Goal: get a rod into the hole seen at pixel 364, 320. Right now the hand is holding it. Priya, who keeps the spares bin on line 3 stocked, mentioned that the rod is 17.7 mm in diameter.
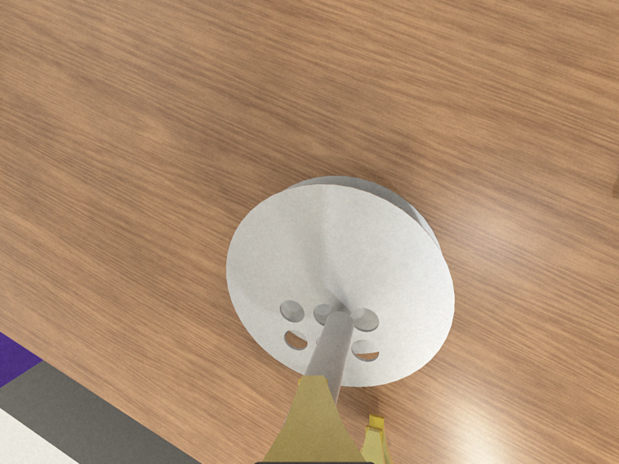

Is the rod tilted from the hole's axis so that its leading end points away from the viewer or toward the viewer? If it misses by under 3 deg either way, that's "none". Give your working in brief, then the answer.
Leading end at (340, 323)
30 mm back along its center line: (330, 356)
If it were straight, that would be at (329, 360)
The difference has a component of 3.8 px toward the viewer
At about 1.4 px/mm, that's 3.8 / 1.4 = 2.7 mm
Its rear end leans asin(2.7 / 30) = 5° that way, so its leading end points away from the viewer
Answer: Away

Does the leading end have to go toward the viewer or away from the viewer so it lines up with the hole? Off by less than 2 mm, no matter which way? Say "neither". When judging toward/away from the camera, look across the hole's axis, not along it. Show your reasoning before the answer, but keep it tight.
Leading end at (340, 323), hole at (364, 320)
Gap along the axis ≈ 6.1 mm
Pushed straight in, it lands at (342, 317)
Its miss has a component of 3.8 px away from the viewer
Scale that way ≈ 1.25 px/mm
Offset = 3.8 / 1.25 = 3.0 mm
Answer: Toward
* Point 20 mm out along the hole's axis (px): (360, 342)
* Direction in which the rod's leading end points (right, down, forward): [0.29, -0.25, 0.92]
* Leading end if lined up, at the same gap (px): (363, 326)
